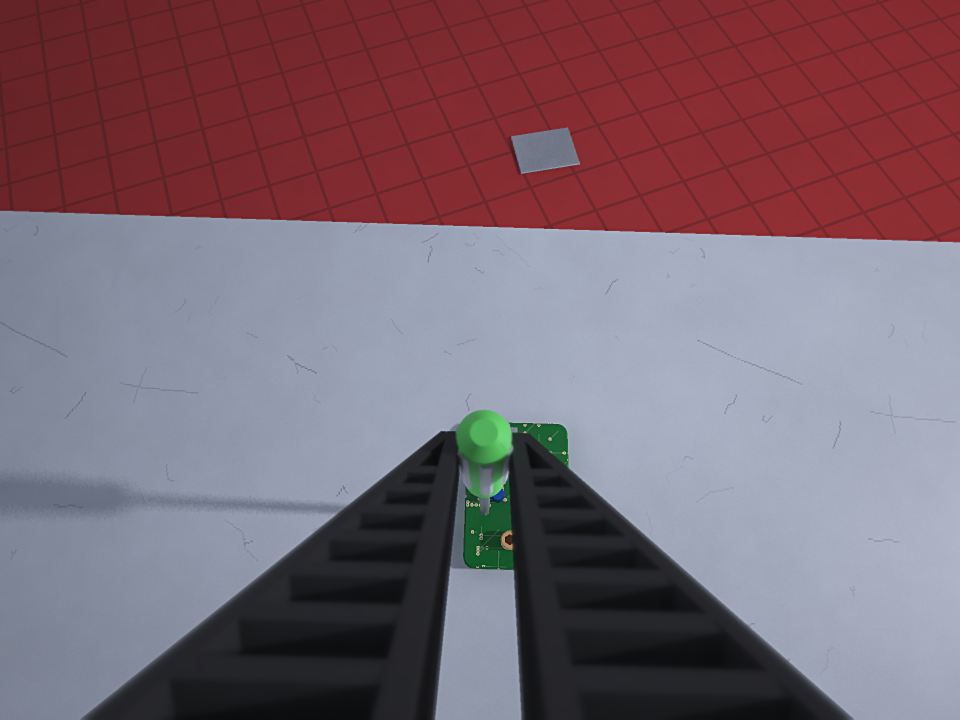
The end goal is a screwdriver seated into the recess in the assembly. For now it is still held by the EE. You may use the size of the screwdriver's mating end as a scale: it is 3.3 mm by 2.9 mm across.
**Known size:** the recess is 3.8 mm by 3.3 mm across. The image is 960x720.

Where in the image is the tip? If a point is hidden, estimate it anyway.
[484, 511]
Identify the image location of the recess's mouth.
[509, 539]
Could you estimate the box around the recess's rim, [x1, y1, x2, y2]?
[505, 534, 514, 544]
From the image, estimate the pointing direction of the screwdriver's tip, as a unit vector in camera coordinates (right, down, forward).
[0.01, 0.38, 0.92]
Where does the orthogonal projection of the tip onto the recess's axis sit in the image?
[510, 539]
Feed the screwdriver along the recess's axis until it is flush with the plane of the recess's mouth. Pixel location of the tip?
[484, 512]
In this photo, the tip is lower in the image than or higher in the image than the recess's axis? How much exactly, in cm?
higher, 0.95 cm
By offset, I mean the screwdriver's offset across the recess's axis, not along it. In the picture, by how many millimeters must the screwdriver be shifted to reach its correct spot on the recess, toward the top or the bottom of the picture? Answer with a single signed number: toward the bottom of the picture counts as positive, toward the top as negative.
+9.5 mm
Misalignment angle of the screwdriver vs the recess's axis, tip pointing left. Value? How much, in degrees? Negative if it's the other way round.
0
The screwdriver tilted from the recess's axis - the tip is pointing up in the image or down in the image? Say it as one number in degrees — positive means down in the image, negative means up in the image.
0
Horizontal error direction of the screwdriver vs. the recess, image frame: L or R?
L
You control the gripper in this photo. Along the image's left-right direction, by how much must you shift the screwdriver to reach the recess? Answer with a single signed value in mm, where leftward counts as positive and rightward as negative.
-8.9 mm
